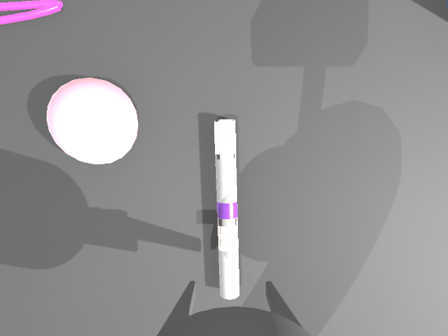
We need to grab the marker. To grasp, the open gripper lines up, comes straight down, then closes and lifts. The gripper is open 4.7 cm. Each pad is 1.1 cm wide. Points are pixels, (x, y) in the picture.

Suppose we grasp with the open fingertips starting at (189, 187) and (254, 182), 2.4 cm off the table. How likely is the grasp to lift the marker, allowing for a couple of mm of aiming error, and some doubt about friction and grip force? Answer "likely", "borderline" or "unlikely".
unlikely
